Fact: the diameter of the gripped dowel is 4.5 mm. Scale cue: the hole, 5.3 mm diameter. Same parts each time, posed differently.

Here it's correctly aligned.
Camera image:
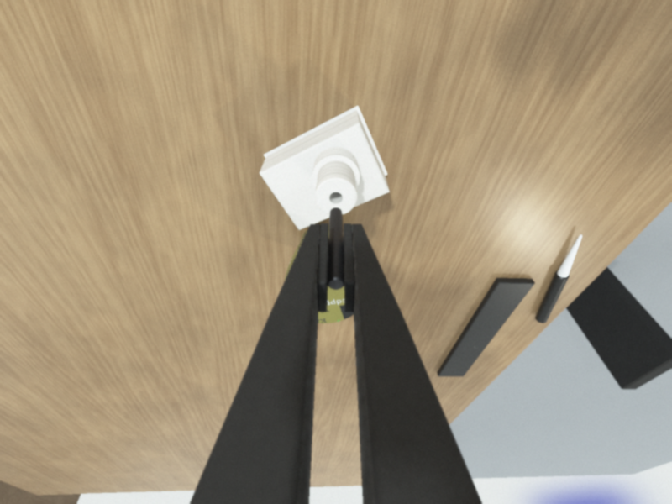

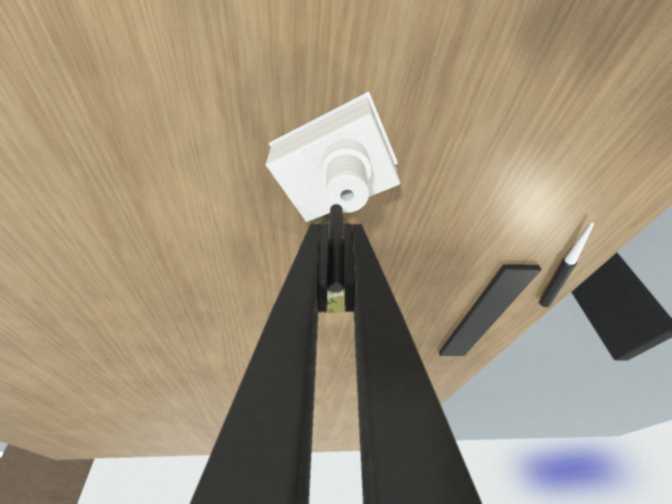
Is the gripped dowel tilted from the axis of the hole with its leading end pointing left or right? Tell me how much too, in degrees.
0 deg

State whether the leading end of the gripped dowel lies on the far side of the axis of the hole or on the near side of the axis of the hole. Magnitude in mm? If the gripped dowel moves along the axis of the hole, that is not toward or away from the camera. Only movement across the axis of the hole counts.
far side, 0.7 mm

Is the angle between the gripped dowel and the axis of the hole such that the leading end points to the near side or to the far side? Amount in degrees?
0 deg

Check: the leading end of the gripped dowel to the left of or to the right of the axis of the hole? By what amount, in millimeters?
left, 4.0 mm
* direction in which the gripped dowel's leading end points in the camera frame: [0.00, -0.69, 0.72]

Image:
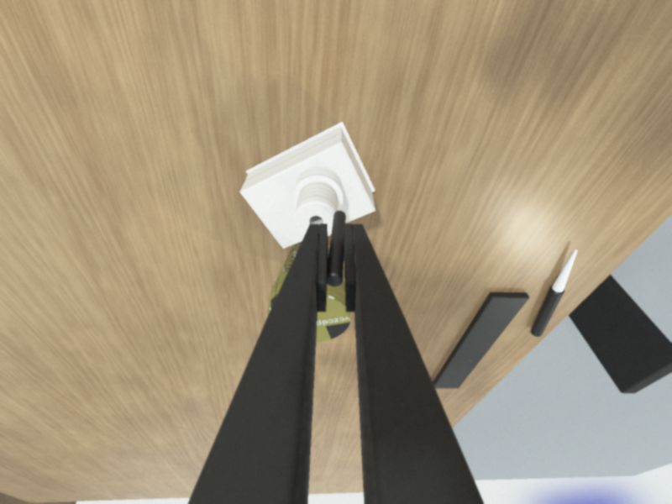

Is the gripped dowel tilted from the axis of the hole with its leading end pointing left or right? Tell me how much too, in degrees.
right, 3 deg

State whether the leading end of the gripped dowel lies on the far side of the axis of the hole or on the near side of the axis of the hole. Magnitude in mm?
near side, 3.2 mm

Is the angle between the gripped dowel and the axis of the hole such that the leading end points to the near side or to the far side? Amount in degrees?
far side, 4 deg

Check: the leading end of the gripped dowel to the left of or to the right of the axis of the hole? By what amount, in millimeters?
right, 8.4 mm
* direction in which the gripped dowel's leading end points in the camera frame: [0.05, -0.57, 0.82]

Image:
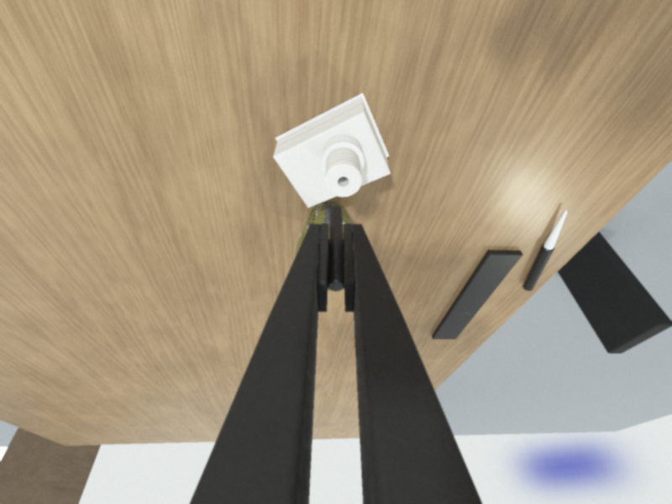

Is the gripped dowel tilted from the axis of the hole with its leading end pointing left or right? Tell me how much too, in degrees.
0 deg

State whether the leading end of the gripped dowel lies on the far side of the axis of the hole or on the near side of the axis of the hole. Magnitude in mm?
near side, 6.5 mm

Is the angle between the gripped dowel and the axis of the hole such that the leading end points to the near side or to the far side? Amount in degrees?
far side, 3 deg

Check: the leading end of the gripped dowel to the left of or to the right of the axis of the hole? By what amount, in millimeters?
left, 3.1 mm
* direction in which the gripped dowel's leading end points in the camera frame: [0.00, -0.66, 0.75]

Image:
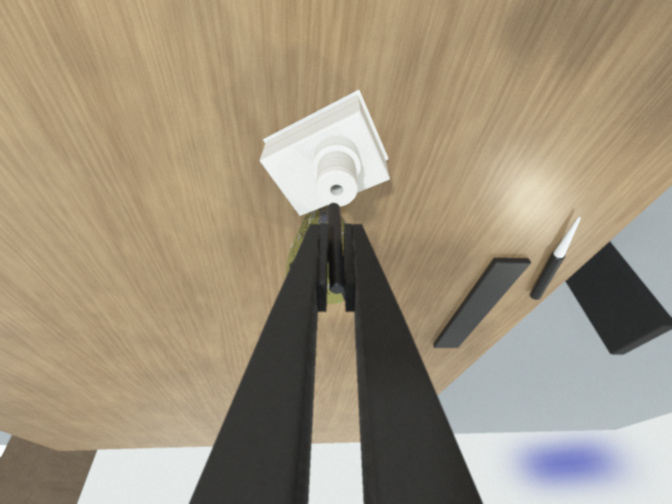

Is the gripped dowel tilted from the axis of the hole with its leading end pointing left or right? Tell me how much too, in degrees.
left, 2 deg

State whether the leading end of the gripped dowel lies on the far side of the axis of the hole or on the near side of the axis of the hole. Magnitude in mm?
near side, 1.6 mm

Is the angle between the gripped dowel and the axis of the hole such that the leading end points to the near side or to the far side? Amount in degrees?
near side, 1 deg

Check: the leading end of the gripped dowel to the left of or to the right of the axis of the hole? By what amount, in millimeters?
left, 1.1 mm
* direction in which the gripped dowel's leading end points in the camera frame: [-0.03, -0.71, 0.70]

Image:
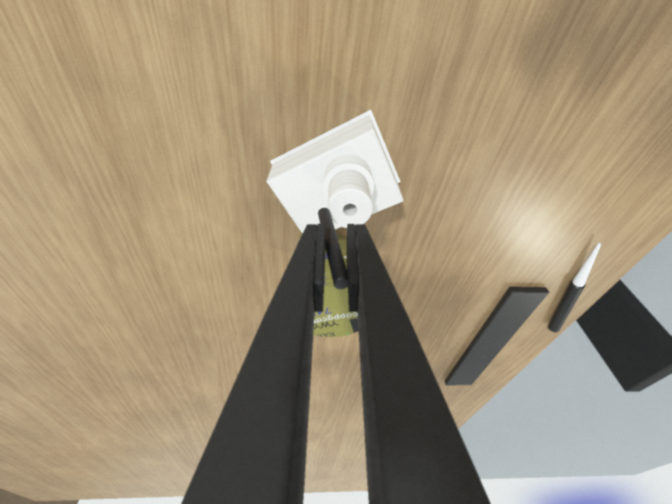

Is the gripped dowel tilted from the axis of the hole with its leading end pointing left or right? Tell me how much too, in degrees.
left, 9 deg

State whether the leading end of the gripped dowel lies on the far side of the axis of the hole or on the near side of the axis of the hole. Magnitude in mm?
far side, 0.5 mm

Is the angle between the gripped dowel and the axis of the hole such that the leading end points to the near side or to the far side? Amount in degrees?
near side, 1 deg

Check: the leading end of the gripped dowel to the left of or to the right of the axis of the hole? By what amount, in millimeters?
left, 9.2 mm
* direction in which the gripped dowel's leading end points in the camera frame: [-0.16, -0.62, 0.76]

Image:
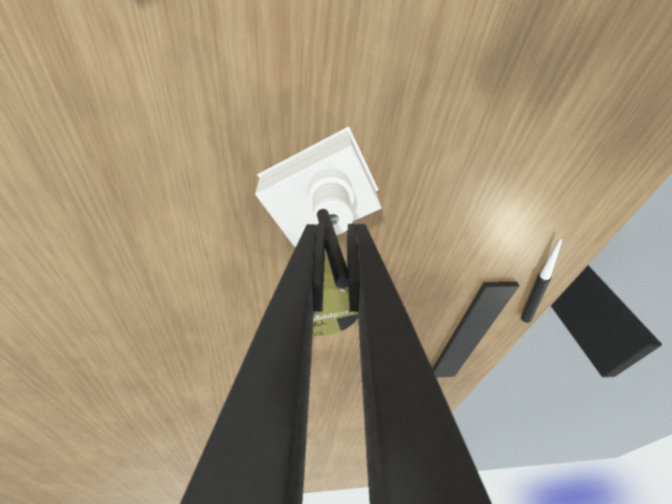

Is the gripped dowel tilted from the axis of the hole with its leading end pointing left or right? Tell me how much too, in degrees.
left, 7 deg

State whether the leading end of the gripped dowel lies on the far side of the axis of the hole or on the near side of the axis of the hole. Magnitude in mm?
near side, 8.7 mm

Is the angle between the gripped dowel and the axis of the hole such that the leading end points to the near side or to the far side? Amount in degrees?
0 deg

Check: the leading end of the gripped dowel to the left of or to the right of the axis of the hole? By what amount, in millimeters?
left, 3.7 mm
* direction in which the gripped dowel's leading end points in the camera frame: [-0.19, -0.60, 0.78]

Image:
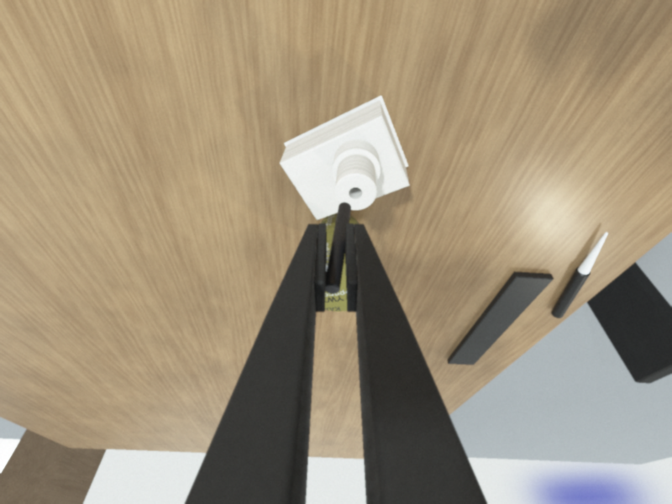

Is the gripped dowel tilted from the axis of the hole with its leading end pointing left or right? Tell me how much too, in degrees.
right, 3 deg

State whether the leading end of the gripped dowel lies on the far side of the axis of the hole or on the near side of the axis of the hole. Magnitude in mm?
near side, 1.6 mm

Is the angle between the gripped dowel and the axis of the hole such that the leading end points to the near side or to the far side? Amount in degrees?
near side, 4 deg

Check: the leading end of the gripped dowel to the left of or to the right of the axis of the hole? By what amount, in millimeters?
left, 3.6 mm
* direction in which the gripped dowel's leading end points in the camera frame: [0.12, -0.72, 0.69]
